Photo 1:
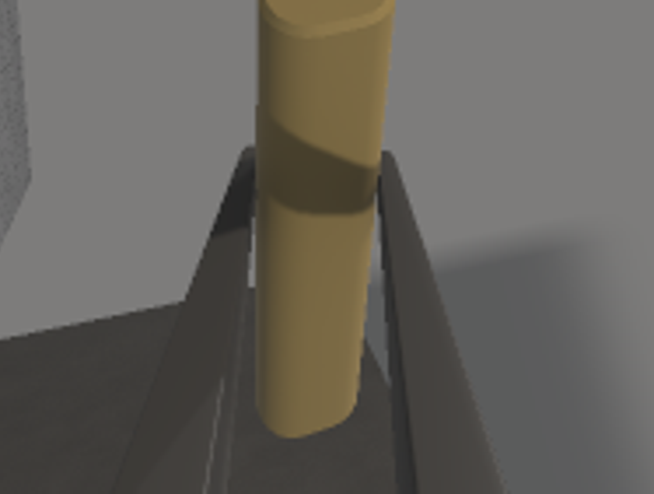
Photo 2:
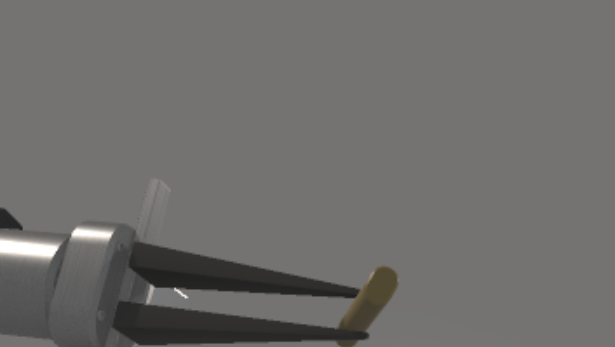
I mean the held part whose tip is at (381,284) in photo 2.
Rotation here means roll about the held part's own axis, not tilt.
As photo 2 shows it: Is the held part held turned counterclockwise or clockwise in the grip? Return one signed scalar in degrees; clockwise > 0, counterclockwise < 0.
18
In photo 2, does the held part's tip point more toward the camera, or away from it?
Toward
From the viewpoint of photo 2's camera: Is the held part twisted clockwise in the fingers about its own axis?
Yes
